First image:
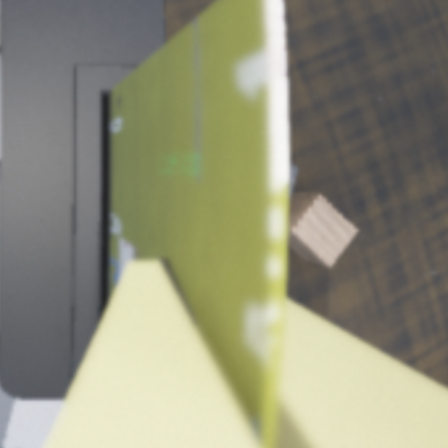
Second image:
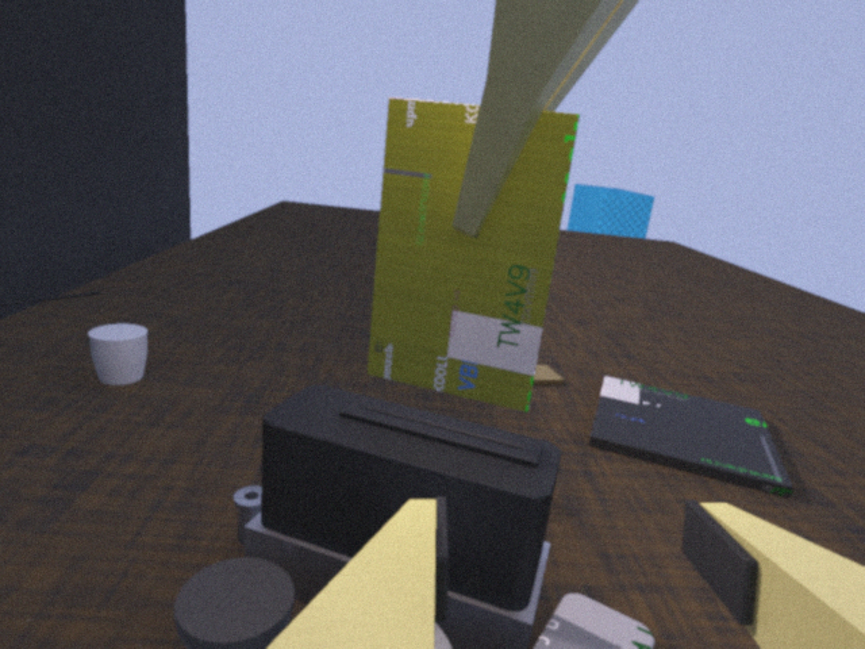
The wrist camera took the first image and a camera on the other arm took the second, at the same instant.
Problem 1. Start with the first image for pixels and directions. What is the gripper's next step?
It's lined up and straight, so slide it straight in.
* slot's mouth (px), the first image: [106, 225]
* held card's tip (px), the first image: [113, 232]
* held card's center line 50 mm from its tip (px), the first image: [167, 277]
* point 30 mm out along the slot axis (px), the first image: [127, 242]
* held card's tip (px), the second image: [444, 392]
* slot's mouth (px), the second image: [439, 426]
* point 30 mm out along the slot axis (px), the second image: [450, 339]
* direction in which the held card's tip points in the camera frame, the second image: [-0.11, 0.95, 0.30]
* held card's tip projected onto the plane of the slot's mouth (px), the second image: [440, 426]
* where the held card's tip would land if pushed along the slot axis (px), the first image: [106, 225]
